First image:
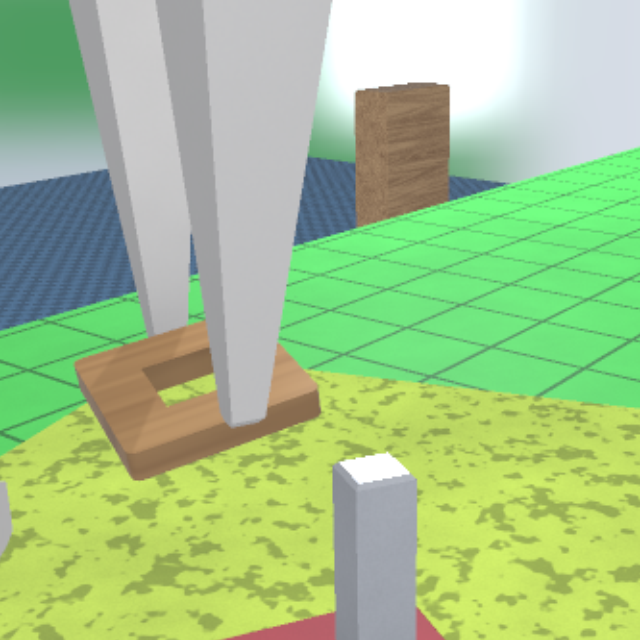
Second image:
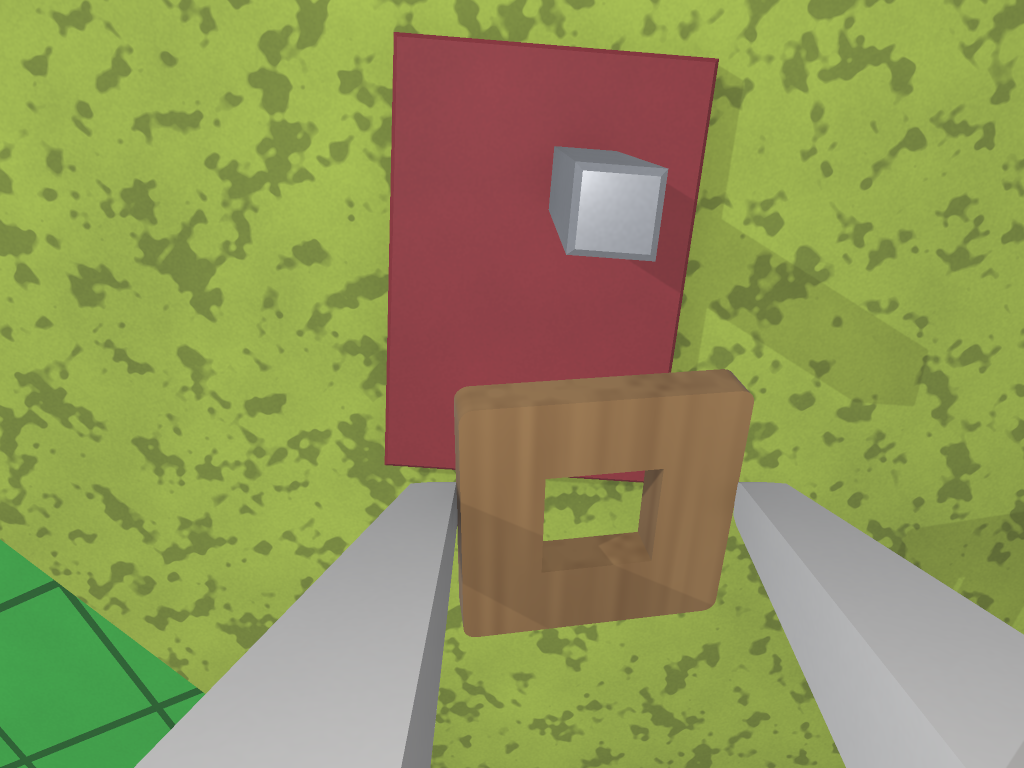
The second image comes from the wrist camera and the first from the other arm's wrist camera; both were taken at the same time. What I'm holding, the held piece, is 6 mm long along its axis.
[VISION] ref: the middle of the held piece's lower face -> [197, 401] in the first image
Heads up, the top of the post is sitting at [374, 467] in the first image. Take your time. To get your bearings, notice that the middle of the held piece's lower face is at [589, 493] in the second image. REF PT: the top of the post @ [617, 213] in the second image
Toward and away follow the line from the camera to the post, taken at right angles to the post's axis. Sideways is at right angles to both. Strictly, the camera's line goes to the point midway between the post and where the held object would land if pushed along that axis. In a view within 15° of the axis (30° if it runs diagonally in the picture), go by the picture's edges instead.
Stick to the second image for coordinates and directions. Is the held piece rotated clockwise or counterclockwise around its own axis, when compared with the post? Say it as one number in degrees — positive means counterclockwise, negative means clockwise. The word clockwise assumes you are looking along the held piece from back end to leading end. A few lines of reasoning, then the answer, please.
Across its leading end, its midline runs from [456, 505] to [715, 482]
Matched to the post, that would run from [456, 497] to [713, 490]
So it's rolled about 4° counterclockwise
Final answer: 4
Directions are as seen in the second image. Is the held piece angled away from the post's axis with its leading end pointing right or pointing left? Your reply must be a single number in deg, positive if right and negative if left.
-5
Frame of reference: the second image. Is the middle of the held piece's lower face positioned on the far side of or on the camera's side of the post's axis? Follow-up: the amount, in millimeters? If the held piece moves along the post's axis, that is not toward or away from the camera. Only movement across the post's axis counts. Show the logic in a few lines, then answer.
The second image: leading end at [589, 493], post at [617, 213]
The first image: leading end at [197, 401], post at [374, 467]
Let g be the gap along the axis, d the offset away from the second image's camera, and s the offset to the right in the second image
s ≈ -16.5 mm
In the second image it looks 20.9 mm out along the axis: 0.18 g + 0.88 d + 0.43 s = 20.9
In the first image it looks 12.0 mm out along the axis: 0.91 g - 0.32 d - 0.28 s = 12.0
Solving: g = 18.0 mm, d = 28.1 mm
Final answer: Far side, 28.1 mm
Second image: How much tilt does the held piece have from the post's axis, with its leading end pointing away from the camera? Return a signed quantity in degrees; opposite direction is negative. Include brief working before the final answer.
If it were straight, the held piece would be seen about 28° from end-on
It's seen about 40° from end-on
Its back end leans 40 - 28 = 12° away from the camera, so its leading end points towards the camera
Final answer: -12
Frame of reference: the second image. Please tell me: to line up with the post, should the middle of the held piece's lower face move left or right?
Right
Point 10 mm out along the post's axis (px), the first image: [373, 419]
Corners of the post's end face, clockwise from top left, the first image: [338, 461], [388, 452], [409, 473], [359, 483]
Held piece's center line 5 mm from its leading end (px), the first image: [193, 377]
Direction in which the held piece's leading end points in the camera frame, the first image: [0.05, 0.85, 0.52]
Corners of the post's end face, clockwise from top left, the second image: [582, 170], [661, 176], [650, 254], [574, 249]
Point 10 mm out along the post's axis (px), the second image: [628, 223]
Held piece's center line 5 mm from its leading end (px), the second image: [599, 518]
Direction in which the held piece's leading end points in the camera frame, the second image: [-0.16, -0.48, 0.86]
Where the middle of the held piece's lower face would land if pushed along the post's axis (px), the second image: [577, 435]
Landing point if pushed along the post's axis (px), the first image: [203, 495]
